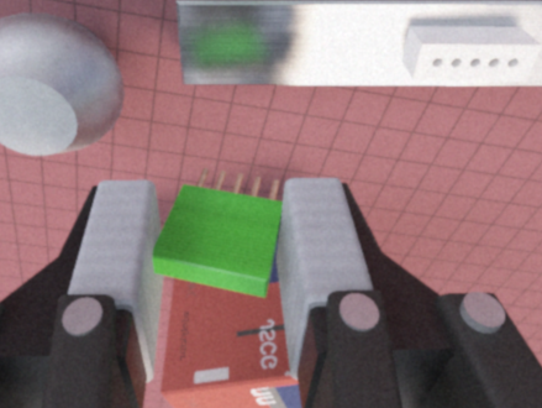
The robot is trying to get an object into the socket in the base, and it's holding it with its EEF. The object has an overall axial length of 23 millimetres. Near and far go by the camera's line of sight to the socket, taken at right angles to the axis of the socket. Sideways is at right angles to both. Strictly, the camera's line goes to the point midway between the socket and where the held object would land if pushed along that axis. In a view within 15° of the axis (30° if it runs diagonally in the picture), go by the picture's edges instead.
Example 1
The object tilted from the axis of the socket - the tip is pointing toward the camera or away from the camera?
Away
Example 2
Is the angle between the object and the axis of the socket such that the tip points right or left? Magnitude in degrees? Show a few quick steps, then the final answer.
Tip at (240, 176)
20 mm back along its center line: (212, 259)
If it were straight, that would be at (241, 264)
The difference has a component of 24.5 px left
At about 5.92 px/mm, that's 24.5 / 5.92 = 4.1 mm
Its back end leans asin(4.1 / 20) = 12° that way, so its tip points right
Answer: Right, 12°
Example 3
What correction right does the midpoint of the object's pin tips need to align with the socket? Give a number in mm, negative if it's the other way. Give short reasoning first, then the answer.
Tip at (240, 176), socket at (475, 63)
Gap along the axis ≈ 10.6 mm
Pushed straight in, it lands at (240, 141)
Its miss has a component of 247.3 px left
Scale that way ≈ 5.17 px/mm
Offset = 247.3 / 5.17 = 47.8 mm
Answer: 47.8
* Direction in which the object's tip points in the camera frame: [0.25, -0.56, 0.79]
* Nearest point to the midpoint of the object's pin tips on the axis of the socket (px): (502, 94)
